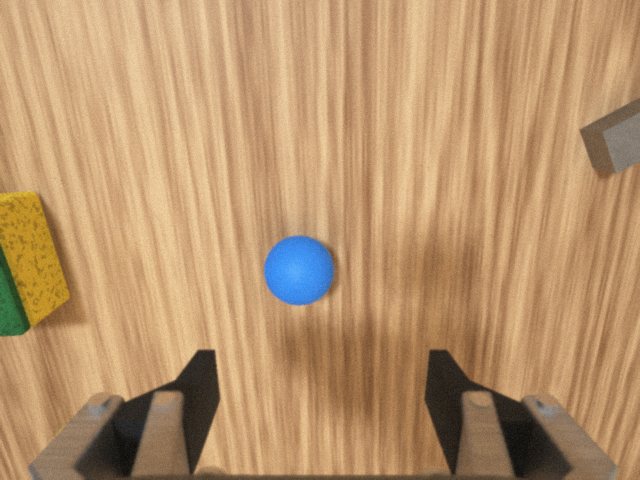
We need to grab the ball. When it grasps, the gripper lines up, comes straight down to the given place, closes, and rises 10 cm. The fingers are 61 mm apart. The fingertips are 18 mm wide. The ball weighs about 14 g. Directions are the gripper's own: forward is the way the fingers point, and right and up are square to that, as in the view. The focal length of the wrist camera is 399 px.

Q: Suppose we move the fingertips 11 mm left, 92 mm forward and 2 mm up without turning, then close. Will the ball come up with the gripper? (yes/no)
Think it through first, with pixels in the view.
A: Open fingertips: (239, 254) and (359, 254)
Their height above the table: 13 mm
Way in: clear.
The fingers overlap it by 23 mm from their tips.
Width at the pads: 35 mm
Once gripped, the pads press on it head-on.
Weight: about 14 g
Center of mass: (299, 270), 7 mm horizontally from the middle of where it's gripped
The pads can hold that.
Answer: yes

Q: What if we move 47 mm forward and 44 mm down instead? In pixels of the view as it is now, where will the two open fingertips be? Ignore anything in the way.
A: (252, 389) and (391, 389)

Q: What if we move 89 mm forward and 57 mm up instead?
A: (255, 144) and (388, 144)

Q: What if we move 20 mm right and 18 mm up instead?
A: (285, 323) and (505, 323)

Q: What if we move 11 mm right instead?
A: (254, 375) and (463, 375)

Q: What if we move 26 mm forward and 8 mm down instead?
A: (237, 347) and (406, 347)

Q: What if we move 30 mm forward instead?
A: (238, 322) and (406, 322)

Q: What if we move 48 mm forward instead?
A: (246, 298) and (397, 298)
